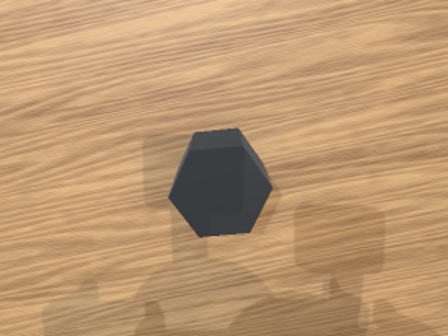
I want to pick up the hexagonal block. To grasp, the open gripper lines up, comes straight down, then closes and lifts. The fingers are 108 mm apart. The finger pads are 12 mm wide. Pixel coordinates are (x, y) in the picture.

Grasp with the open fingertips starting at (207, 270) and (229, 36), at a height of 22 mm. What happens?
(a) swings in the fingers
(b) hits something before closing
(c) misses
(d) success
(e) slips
d
